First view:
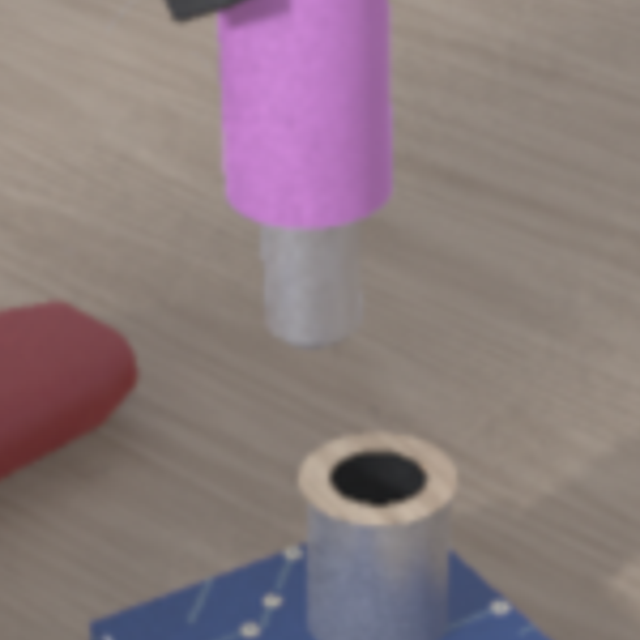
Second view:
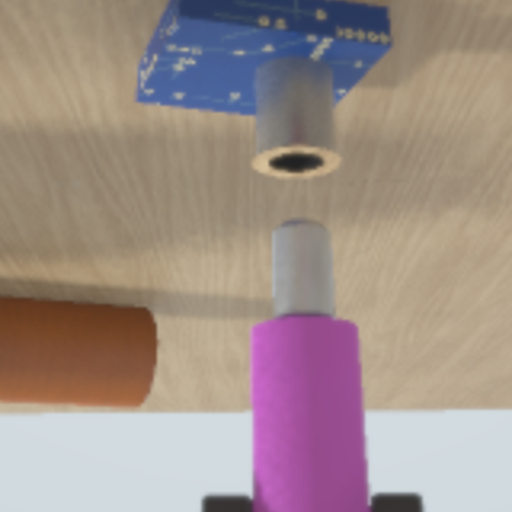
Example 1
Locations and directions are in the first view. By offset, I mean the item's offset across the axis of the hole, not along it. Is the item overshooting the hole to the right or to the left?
left

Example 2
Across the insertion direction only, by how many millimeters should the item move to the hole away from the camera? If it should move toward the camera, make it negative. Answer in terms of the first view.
-4.7 mm
